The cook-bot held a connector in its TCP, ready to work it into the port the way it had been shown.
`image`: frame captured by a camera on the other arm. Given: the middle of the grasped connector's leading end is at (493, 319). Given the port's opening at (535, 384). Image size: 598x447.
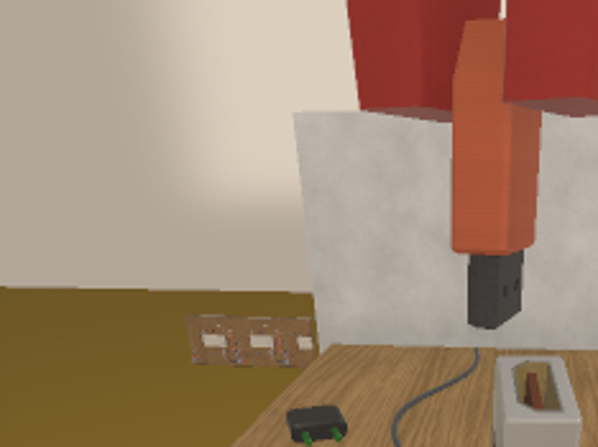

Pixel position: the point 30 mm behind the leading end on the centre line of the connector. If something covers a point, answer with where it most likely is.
(502, 57)
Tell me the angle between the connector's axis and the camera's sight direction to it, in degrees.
80 degrees
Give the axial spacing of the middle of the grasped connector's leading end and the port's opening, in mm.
7 mm
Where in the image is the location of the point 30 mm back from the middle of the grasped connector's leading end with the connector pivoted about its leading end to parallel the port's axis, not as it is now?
(504, 54)
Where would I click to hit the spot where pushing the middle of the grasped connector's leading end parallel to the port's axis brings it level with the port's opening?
(491, 365)
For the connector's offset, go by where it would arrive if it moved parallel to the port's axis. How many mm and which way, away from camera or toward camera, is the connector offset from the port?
6 mm away from the camera.
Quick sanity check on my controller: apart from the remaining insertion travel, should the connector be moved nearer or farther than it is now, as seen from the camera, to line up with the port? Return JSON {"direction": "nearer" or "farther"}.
{"direction": "nearer"}
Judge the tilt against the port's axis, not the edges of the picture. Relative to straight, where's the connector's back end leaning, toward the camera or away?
It's leaning away from the camera.
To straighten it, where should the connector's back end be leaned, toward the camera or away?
It should be leaned toward the camera.
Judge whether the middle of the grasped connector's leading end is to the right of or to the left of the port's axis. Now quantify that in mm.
left, 6 mm
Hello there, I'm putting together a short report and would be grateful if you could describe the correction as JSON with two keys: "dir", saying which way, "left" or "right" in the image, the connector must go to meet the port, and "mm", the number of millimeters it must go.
{"dir": "right", "mm": 6}
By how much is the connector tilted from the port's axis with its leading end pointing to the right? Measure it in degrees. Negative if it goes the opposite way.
1
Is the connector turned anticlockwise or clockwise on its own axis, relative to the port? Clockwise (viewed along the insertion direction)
clockwise
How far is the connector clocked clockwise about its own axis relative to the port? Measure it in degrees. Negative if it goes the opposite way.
18
